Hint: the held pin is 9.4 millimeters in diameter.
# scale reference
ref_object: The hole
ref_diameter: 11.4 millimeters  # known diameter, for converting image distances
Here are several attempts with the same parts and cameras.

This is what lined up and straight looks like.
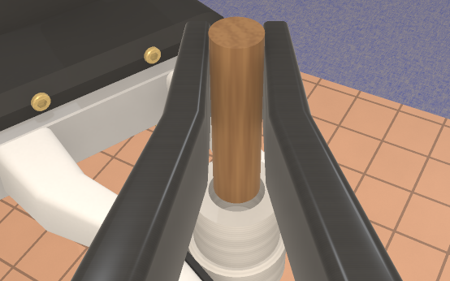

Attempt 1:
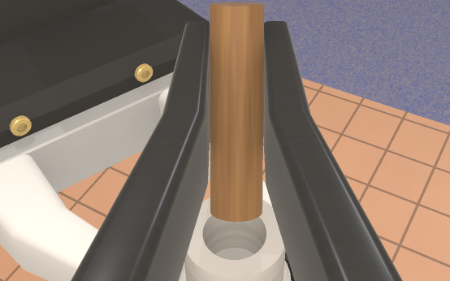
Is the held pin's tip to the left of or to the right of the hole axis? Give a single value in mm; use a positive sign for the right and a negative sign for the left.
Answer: 0

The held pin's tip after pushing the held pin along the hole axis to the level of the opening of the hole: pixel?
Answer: (236, 220)

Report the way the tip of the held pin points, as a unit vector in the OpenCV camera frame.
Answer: [0.00, 0.99, 0.14]

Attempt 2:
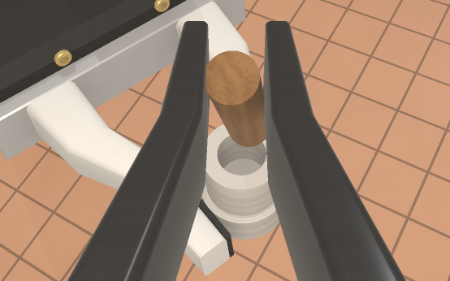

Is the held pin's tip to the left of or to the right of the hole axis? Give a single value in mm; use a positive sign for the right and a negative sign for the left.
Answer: 2

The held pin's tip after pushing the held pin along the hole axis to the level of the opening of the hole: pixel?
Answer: (249, 150)

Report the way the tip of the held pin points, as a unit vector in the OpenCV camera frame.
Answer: [0.09, 0.33, 0.94]
